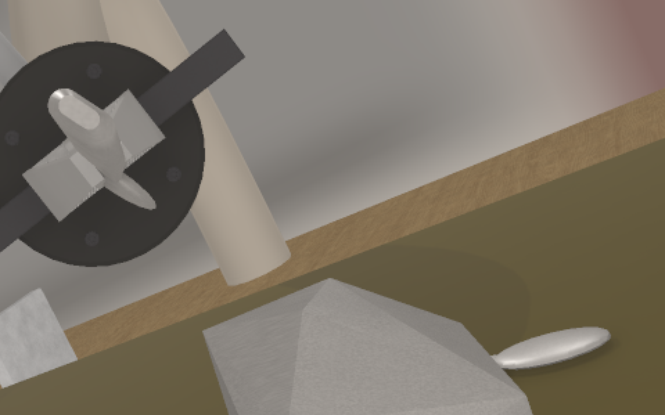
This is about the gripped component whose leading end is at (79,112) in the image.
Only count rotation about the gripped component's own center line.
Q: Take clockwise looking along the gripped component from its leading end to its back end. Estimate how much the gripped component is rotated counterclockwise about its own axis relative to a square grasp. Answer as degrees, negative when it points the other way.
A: 18
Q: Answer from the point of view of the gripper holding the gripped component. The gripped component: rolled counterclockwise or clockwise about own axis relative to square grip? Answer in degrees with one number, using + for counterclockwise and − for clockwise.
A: -18
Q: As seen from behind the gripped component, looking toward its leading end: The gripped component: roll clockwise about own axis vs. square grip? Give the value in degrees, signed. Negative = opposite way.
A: 18
